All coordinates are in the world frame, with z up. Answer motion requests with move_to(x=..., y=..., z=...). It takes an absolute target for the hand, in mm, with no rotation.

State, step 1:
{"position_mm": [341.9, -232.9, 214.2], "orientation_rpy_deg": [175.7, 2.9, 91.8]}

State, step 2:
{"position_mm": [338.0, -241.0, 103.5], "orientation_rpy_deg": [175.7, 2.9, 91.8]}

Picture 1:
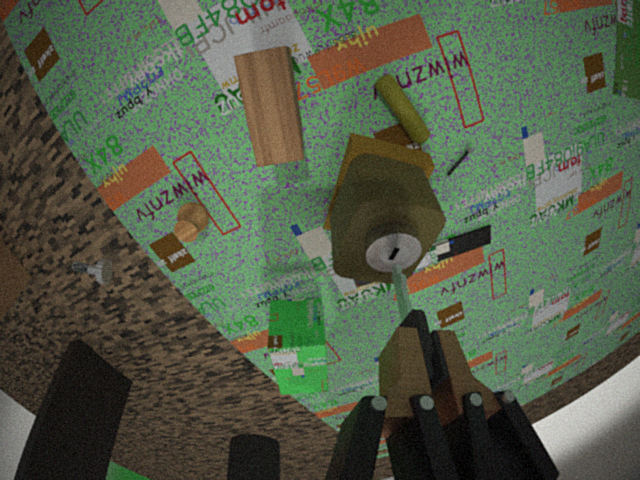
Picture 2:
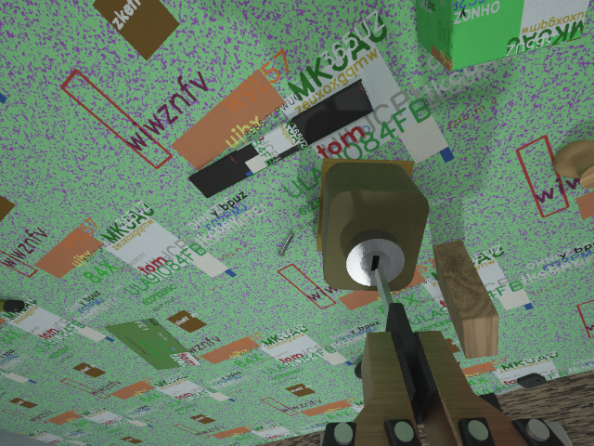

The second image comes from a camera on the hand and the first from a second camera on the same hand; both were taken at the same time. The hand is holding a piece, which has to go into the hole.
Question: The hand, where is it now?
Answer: [338.0, -241.0, 103.5]
